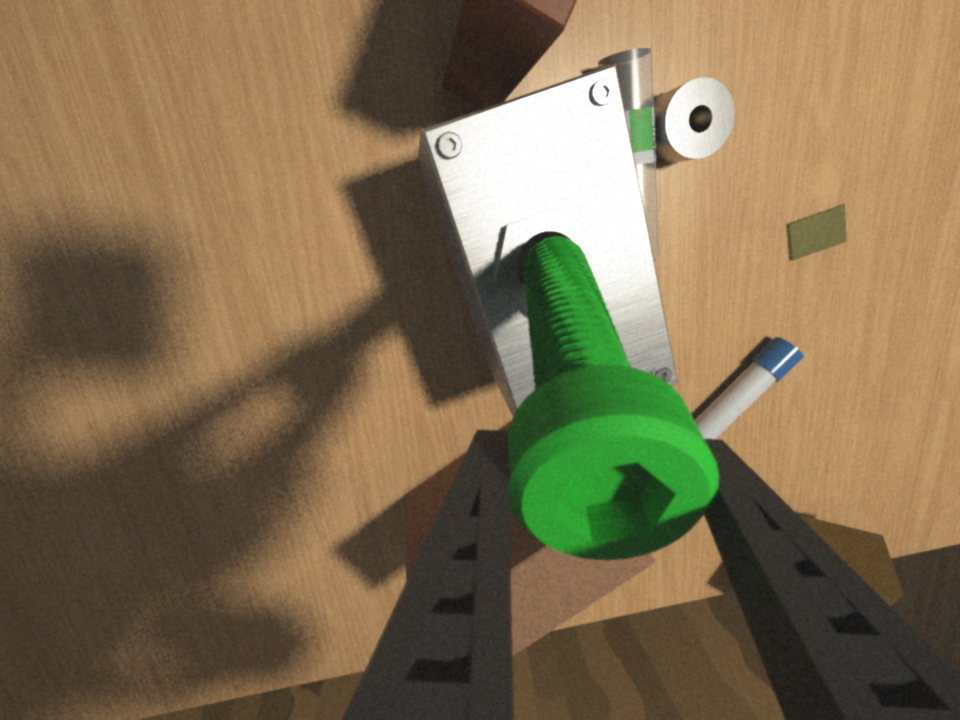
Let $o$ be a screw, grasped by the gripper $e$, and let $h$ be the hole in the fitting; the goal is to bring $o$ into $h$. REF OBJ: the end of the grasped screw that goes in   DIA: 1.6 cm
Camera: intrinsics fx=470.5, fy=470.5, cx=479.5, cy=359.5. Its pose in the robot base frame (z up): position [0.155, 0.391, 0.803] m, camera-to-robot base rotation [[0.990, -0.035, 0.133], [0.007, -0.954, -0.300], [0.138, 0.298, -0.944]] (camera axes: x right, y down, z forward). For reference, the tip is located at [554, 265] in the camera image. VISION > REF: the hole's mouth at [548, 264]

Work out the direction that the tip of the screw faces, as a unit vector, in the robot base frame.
[0.17, 0.27, -0.95]
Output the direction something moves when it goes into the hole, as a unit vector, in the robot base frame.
[0.00, 0.00, -1.00]
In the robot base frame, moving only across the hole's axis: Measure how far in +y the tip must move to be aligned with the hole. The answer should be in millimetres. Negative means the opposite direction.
0
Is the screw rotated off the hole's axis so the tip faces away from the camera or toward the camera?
away
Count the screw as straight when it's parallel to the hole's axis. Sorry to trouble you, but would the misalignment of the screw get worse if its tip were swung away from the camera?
Yes
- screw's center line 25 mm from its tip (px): [565, 311]
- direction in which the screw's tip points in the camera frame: [0.04, -0.54, 0.84]
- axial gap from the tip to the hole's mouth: 7 mm
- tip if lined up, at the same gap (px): [556, 267]
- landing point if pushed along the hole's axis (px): [547, 263]
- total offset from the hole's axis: 1 mm
